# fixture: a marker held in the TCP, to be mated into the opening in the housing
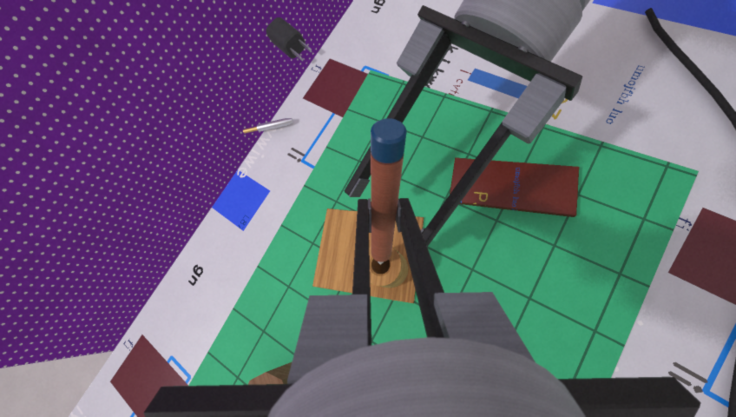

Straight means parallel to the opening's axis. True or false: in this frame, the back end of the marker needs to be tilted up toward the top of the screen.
False
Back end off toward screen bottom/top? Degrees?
Toward screen top, 17°
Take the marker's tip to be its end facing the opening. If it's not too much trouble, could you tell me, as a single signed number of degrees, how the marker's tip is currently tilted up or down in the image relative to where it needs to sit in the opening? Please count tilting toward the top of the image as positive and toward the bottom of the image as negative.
-17°
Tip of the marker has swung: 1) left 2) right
1
